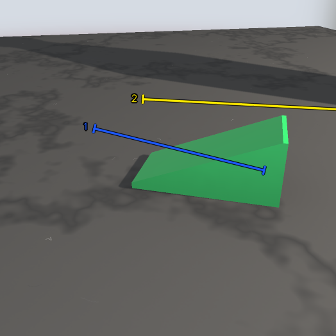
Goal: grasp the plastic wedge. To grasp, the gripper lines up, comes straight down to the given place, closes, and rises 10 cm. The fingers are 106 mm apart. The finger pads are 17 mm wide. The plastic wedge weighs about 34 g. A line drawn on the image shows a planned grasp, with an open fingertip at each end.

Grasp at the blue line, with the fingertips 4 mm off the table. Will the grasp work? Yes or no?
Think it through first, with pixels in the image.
Open fingertips: (94, 128) and (264, 170)
Way in: a finger hits the plastic wedge at (279, 117).
Answer: No
